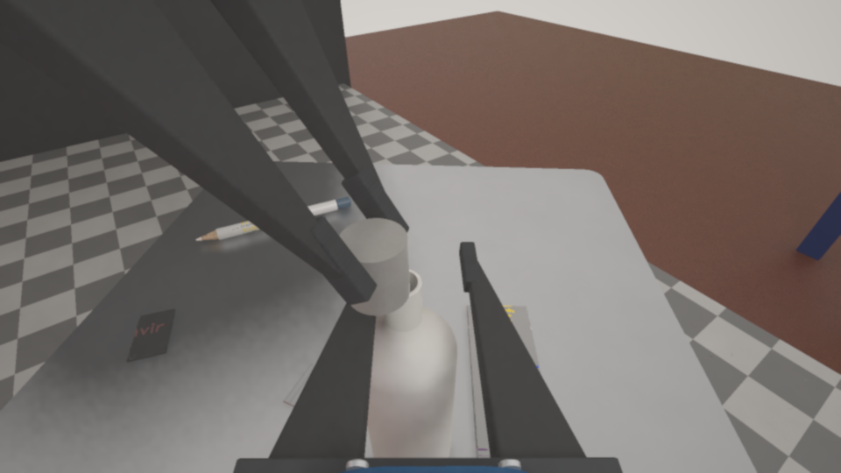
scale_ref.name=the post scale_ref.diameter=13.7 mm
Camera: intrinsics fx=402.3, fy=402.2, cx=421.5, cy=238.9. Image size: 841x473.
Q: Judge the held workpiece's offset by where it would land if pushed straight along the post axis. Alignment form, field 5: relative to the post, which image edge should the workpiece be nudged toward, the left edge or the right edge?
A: Right edge
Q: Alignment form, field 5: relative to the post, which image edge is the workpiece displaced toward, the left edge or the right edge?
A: Left edge
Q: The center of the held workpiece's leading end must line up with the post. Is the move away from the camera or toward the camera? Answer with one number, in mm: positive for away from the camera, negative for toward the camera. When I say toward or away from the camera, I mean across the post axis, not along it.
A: 13
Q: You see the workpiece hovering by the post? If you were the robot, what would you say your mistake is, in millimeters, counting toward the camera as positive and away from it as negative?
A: +13 mm
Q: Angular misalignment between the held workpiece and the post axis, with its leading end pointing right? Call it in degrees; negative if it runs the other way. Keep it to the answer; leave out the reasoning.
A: 0.0
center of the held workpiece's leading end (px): x=378, y=291
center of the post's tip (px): x=401, y=282
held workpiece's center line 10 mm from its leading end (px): x=375, y=266
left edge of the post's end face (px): x=380, y=284
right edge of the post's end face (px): x=421, y=280
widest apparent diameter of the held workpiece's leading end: 63 px
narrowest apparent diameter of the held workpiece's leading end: 45 px
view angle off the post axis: 44.5 degrees
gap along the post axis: 10 mm
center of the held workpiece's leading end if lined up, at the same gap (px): x=399, y=260
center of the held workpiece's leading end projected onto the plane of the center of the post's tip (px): x=381, y=314
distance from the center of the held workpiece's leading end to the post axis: 15 mm
